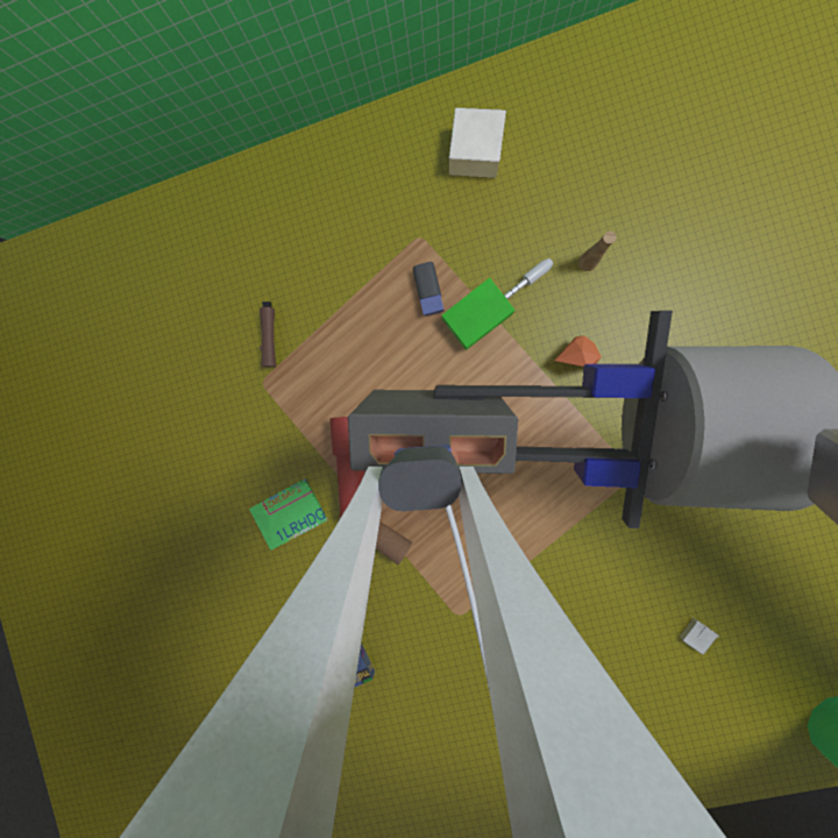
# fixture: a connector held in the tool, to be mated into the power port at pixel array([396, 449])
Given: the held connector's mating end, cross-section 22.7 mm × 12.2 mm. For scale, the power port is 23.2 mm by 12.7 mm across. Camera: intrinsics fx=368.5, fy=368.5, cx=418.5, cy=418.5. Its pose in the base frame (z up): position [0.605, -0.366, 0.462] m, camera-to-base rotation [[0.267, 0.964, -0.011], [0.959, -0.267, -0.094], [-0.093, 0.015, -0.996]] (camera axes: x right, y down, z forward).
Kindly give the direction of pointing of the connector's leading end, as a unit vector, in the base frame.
[-0.02, -0.04, -1.00]
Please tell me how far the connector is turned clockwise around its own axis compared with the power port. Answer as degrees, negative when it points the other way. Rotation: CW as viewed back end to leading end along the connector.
-5.3
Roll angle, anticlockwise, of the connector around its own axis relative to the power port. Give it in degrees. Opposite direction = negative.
5.3
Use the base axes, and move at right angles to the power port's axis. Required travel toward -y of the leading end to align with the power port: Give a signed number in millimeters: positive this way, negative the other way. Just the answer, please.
11.0
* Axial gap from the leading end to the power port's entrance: 1.9 mm
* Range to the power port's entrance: 16.5 cm
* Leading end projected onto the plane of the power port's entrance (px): (425, 458)
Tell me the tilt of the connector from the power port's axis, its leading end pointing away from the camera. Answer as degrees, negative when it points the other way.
13.3
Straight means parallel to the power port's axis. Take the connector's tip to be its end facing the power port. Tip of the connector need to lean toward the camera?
Yes
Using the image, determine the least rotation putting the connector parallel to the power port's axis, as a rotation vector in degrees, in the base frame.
[4, 13, -1]
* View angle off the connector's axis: 8.0°
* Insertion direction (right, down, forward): [0.06, -0.26, 0.96]
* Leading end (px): (425, 460)
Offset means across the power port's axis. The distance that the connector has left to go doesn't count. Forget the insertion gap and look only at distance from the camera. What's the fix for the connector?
Move it toward the camera.
